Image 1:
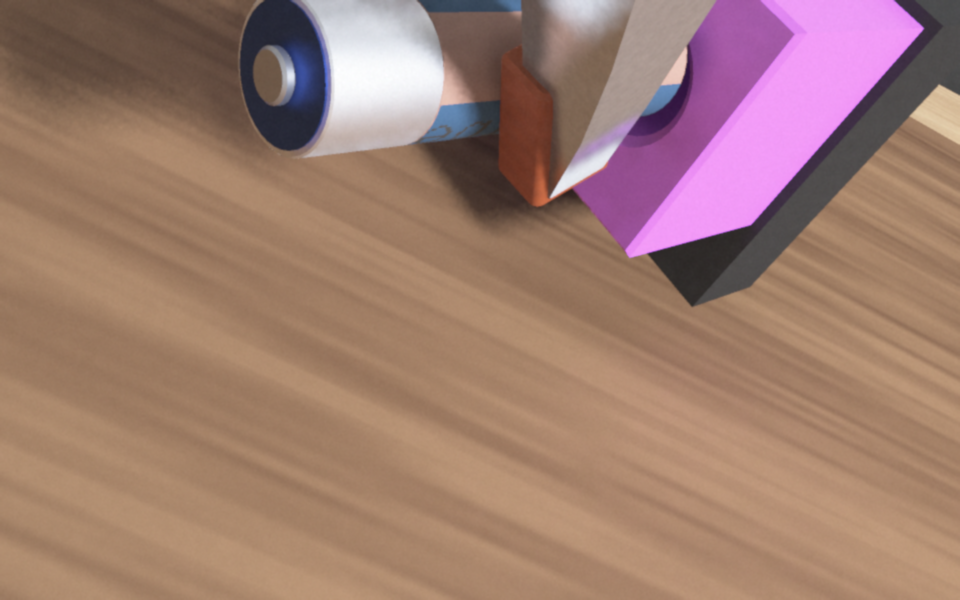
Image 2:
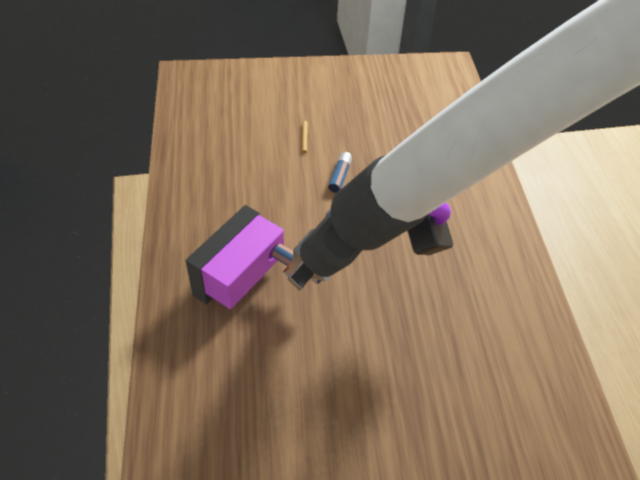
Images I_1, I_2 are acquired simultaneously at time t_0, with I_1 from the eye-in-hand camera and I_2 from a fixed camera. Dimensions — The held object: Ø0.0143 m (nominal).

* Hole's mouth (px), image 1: (630,73)
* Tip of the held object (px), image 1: (637,55)
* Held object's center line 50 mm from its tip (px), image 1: (280,75)
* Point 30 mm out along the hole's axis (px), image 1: (449,86)
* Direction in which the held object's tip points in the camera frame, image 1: [0.71, -0.19, 0.67]
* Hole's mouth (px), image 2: (274,252)
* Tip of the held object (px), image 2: (276,250)
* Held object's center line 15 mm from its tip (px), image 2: (289,258)
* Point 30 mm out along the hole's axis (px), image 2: (300,268)
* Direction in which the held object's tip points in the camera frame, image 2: [-0.81, -0.47, 0.35]
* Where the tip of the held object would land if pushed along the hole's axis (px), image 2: (274,249)
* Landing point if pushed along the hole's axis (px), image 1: (648,54)

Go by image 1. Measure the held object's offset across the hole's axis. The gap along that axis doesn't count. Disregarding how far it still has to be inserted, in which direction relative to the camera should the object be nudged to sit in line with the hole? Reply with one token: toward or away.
away

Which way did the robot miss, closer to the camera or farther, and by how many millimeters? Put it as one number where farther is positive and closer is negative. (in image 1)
-2.7 mm

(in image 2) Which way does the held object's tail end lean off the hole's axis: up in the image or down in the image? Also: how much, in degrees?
0.0°
